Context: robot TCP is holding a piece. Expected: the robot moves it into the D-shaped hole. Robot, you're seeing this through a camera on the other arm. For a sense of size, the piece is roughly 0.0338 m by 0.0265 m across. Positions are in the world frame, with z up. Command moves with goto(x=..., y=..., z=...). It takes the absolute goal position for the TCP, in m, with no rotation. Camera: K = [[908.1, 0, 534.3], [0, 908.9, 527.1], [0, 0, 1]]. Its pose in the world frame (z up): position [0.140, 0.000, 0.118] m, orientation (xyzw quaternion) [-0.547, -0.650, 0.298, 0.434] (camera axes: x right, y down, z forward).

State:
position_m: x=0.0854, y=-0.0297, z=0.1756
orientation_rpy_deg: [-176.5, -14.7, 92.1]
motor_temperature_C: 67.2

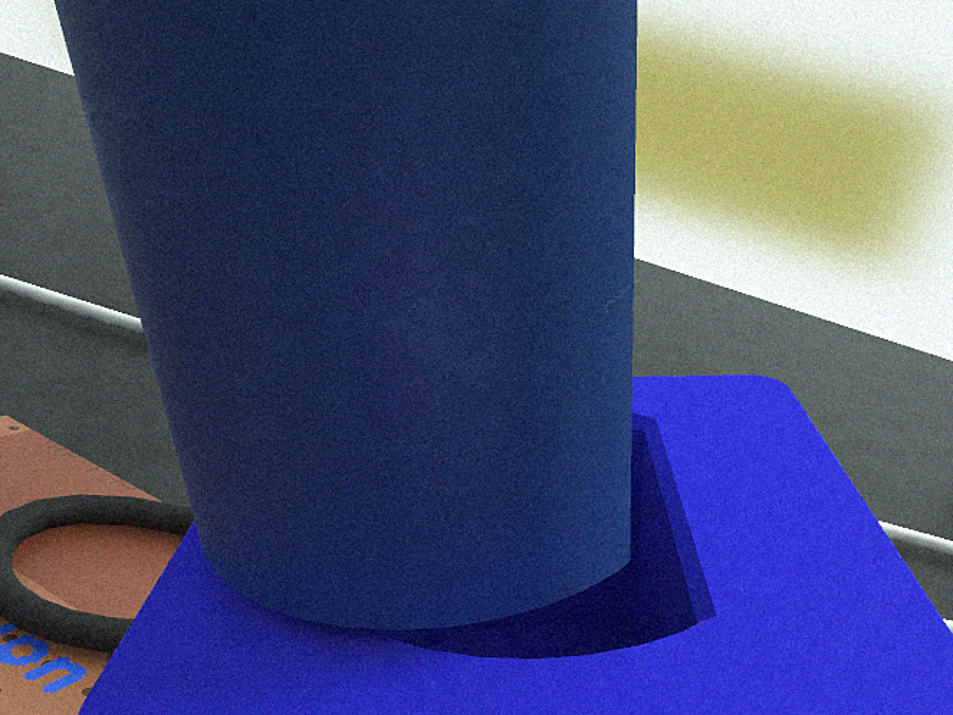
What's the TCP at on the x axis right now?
0.0854 m
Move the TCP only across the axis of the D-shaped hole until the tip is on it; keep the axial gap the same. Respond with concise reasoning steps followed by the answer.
Now at x=0.0854, y=-0.0297, z=0.1756
Move by x=-0.0005, y=0.0066, z=0.0018
x: 0.0854 - 0.0005 = 0.0849
y: -0.0297 + 0.0066 = -0.0231
z: 0.1756 + 0.0018 = 0.1774
=> goto(x=0.0849, y=-0.0231, z=0.1774)
